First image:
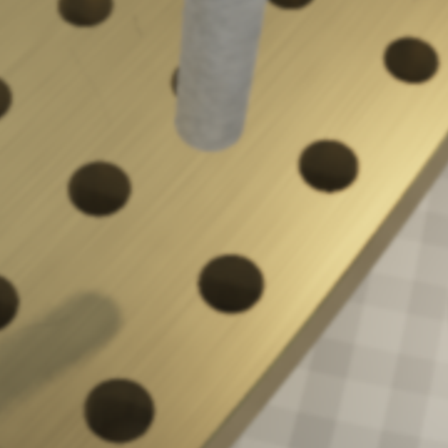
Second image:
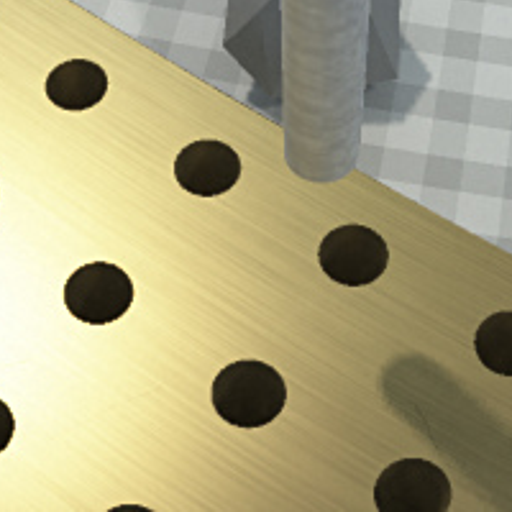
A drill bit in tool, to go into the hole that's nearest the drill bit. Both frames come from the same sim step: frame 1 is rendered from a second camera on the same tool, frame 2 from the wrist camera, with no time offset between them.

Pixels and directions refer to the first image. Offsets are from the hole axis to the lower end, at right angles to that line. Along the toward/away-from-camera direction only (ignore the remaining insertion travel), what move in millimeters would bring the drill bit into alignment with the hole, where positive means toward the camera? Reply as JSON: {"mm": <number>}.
{"mm": 5.4}

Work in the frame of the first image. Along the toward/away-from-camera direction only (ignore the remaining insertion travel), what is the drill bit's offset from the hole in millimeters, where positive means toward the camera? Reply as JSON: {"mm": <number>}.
{"mm": -5.4}

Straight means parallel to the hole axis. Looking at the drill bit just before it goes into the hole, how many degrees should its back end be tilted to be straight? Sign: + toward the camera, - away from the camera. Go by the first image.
+2°

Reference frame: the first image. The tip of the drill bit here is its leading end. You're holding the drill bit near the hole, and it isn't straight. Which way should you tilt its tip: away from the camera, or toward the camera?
away

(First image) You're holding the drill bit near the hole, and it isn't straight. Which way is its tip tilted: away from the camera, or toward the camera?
toward

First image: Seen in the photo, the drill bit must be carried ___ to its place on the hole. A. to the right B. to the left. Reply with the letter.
A

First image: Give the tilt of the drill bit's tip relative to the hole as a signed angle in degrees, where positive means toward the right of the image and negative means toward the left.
-2°

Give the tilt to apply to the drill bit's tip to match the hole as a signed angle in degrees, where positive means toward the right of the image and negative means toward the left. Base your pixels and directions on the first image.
+2°

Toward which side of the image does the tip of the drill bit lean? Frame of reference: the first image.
Left
